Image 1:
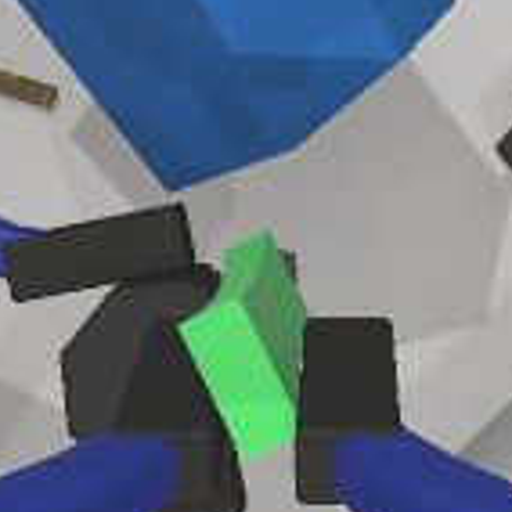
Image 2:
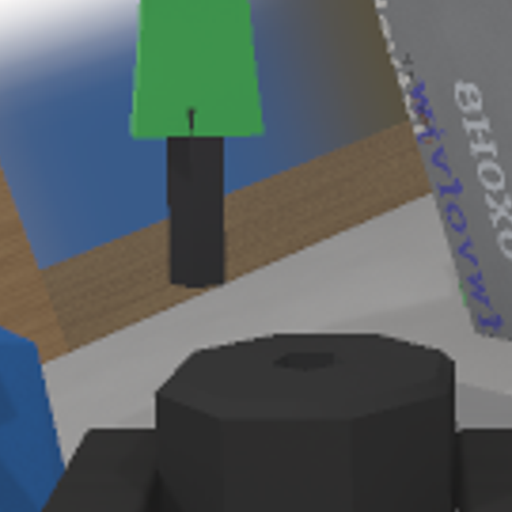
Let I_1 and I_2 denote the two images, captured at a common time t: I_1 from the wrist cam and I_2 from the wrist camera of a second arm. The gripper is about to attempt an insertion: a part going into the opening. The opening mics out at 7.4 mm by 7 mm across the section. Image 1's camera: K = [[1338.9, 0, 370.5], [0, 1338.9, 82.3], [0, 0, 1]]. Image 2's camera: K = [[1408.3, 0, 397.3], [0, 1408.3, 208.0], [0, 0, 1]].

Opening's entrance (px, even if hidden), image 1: (168, 382)
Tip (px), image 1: (277, 268)
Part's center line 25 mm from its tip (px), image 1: (266, 302)
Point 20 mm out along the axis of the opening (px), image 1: (147, 417)
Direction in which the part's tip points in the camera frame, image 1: [-0.02, -0.02, 1.00]
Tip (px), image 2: (199, 283)
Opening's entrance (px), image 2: (308, 360)
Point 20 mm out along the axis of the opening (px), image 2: (301, 159)
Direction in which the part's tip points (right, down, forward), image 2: [0.00, 0.99, 0.15]
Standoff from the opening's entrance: 4.3 mm
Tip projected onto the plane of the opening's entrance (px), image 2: (201, 321)
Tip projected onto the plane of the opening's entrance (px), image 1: (279, 264)
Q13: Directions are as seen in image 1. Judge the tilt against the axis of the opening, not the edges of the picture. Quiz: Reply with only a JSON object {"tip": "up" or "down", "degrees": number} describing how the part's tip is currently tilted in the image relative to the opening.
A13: {"tip": "up", "degrees": 2}
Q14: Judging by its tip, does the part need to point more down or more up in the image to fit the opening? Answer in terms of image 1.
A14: down
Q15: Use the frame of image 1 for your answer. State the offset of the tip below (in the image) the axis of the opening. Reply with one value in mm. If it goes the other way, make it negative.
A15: -16.6
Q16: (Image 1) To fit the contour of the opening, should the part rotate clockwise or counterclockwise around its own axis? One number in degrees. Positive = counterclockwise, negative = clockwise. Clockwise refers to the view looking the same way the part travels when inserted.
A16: 3
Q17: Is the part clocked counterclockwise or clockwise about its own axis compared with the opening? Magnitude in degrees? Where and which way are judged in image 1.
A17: 3 deg clockwise
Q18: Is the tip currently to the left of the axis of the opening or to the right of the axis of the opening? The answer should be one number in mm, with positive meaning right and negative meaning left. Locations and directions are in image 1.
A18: 15.5
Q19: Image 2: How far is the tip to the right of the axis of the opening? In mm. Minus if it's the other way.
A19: -11.0
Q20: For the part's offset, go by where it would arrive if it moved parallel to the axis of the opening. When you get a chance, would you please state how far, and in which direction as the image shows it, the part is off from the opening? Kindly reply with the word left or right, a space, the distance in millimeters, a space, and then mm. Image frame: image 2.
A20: left 11.0 mm
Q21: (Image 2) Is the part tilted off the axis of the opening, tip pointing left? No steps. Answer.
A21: Yes
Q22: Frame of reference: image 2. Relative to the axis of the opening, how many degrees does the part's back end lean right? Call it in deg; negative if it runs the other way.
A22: 2
